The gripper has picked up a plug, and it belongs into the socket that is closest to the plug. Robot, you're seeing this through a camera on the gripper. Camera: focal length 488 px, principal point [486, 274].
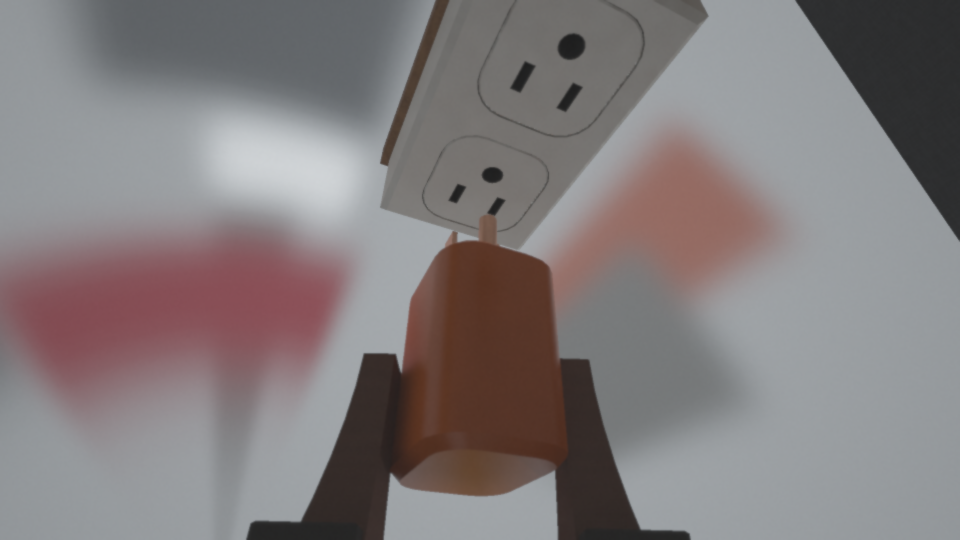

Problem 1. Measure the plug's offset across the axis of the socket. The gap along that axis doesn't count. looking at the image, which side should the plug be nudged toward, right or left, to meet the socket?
right
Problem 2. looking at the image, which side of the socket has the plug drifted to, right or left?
left
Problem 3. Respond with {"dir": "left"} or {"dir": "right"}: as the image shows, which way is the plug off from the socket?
{"dir": "left"}
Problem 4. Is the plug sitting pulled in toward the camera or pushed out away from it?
Pushed out away from the camera, 2.1 mm.
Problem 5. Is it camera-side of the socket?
No.
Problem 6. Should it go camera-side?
Yes.
